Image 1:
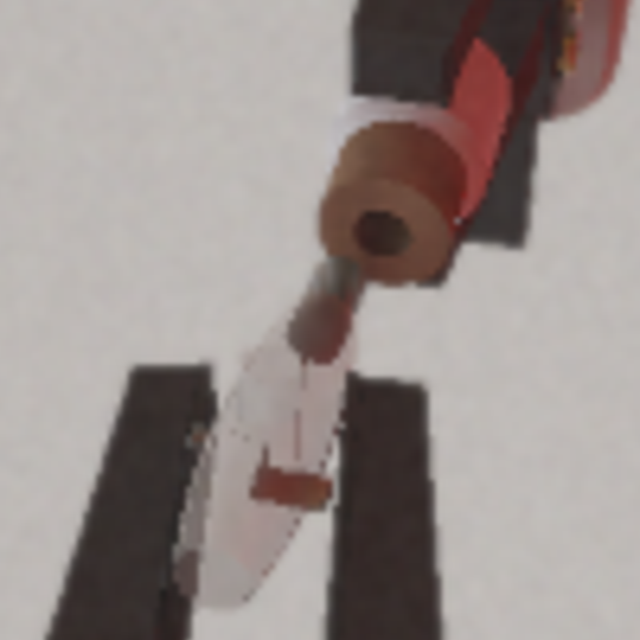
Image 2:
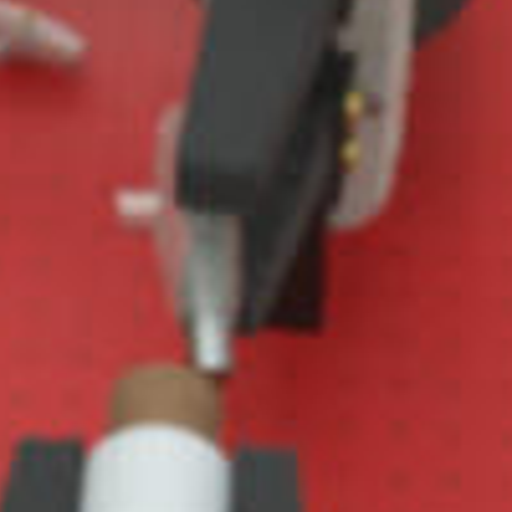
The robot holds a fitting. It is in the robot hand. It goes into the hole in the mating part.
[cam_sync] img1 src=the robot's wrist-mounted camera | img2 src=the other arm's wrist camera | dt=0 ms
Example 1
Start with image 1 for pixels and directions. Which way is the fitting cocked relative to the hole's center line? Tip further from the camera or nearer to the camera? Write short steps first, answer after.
If it were straight, the fitting would be seen about 42° from end-on
It's seen about 35° from end-on
Its tail end leans 42 - 35 = 7° nearer to the camera, so its tip points further from the camera
Answer: Further
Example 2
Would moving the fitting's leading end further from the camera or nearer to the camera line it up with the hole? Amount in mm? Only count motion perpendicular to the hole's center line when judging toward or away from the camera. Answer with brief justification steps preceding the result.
Image 1: tip at (342, 274), hole at (382, 234)
Image 2: tip at (212, 378), hole at (166, 401)
Let g be the gap along the axis, d the offset away from image 1's camera, and s the offset to the right in image 1
s ≈ -2.2 mm
In image 1 it looks 4.6 mm out along the axis: 0.65 g + 0.76 d + 0.01 s = 4.6
In image 2 it looks 4.6 mm across the axis (right is positive): 0.95 d + 0.32 s = 4.6
Solving: g = 0.6 mm, d = 5.6 mm
Answer: 5.6 mm nearer
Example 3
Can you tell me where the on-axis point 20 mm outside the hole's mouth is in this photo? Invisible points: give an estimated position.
(330, 388)
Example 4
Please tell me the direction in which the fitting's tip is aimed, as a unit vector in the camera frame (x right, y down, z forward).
[0.21, -0.60, 0.77]
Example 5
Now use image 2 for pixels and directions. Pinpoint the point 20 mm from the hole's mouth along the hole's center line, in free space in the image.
(178, 269)
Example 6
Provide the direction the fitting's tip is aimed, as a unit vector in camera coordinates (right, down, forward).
[0.10, 0.79, -0.61]
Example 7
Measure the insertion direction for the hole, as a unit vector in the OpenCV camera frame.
[-0.04, 0.79, -0.61]
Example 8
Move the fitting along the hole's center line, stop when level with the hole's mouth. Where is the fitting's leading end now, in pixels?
(211, 382)
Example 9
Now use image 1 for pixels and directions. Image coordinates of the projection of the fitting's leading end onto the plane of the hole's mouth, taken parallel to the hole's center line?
(343, 271)
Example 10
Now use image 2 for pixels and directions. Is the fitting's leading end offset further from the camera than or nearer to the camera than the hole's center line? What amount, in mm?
3.8 mm nearer
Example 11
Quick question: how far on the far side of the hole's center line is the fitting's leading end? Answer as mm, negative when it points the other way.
-3.8
